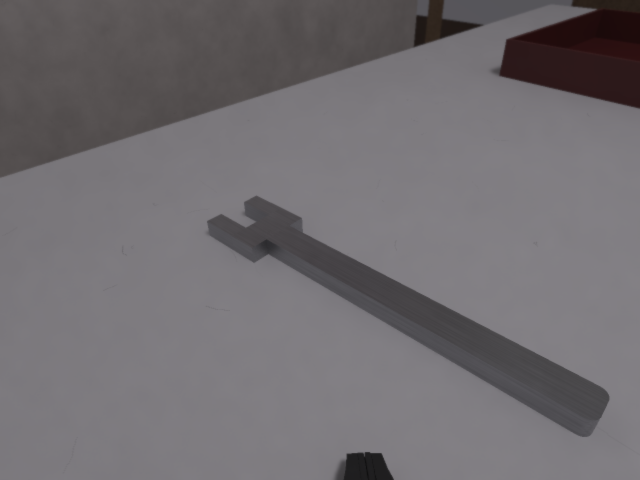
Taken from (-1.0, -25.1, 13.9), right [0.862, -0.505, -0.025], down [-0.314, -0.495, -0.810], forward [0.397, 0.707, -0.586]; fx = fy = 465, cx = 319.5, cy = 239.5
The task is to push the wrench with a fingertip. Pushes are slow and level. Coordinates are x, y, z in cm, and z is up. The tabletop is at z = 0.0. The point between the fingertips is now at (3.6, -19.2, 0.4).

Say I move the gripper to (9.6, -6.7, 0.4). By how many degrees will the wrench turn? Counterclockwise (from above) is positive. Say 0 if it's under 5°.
-18
